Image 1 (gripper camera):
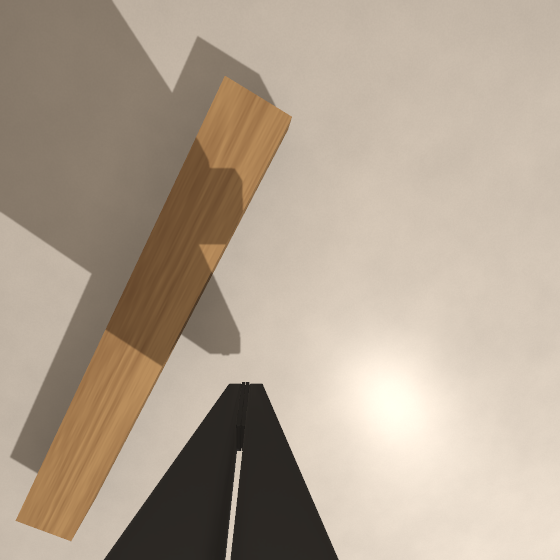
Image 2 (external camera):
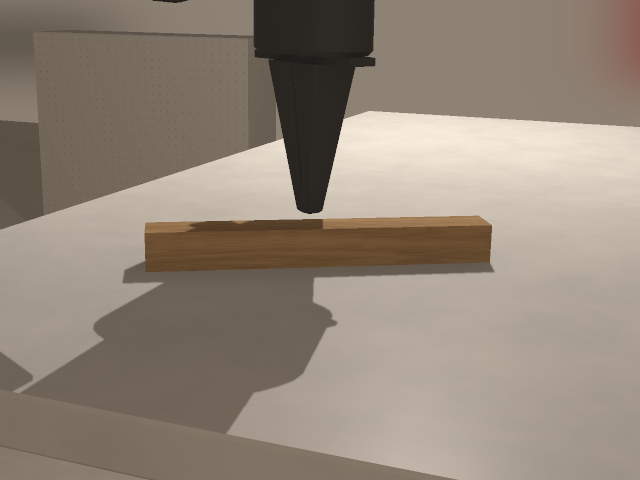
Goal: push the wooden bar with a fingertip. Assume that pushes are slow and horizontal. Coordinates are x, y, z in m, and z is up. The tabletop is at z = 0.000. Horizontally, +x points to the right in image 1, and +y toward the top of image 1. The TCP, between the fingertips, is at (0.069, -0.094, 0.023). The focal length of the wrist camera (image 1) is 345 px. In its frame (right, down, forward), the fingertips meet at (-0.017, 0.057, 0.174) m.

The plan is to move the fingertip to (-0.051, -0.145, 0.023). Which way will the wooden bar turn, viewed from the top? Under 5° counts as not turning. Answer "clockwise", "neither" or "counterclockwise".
clockwise

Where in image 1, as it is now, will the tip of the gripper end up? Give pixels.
(17, 484)

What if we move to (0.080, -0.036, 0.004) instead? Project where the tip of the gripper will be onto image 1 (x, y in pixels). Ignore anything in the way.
(265, 272)

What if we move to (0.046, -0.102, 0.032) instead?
(197, 417)

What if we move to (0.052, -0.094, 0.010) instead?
(216, 379)

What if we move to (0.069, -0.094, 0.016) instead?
(246, 385)

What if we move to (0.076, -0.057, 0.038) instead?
(256, 333)
